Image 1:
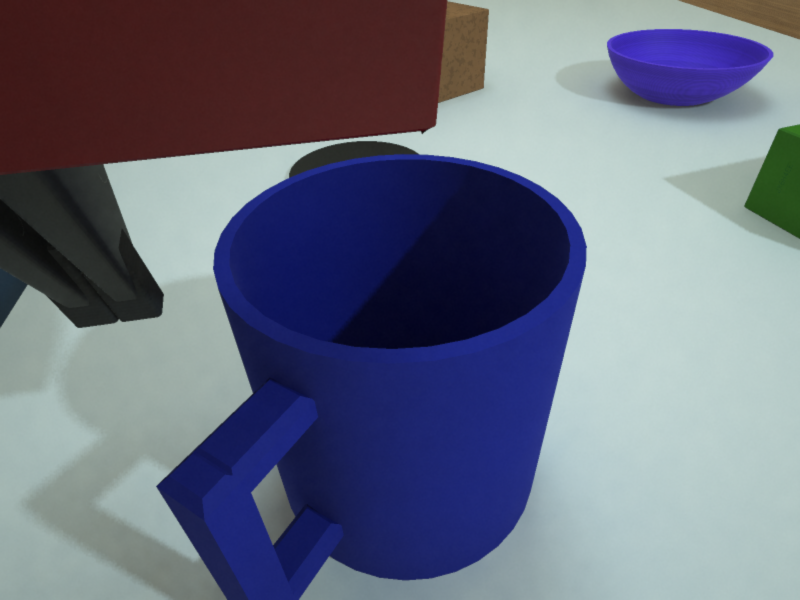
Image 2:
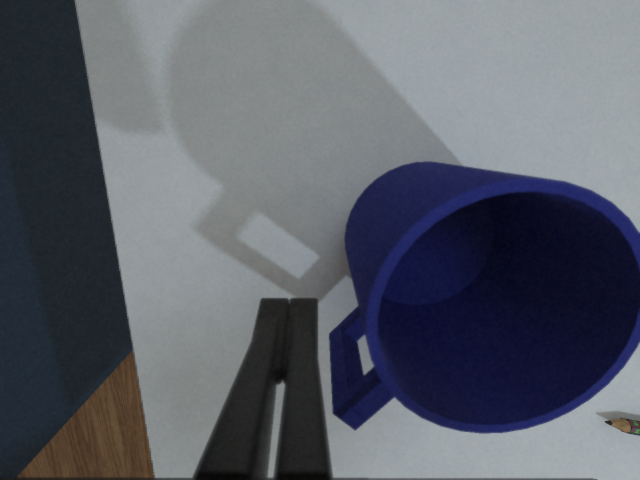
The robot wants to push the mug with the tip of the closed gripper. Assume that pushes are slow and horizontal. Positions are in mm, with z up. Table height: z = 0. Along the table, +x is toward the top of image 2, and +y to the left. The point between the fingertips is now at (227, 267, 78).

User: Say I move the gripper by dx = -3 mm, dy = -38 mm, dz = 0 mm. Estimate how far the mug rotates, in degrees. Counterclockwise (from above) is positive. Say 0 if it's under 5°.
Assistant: 0
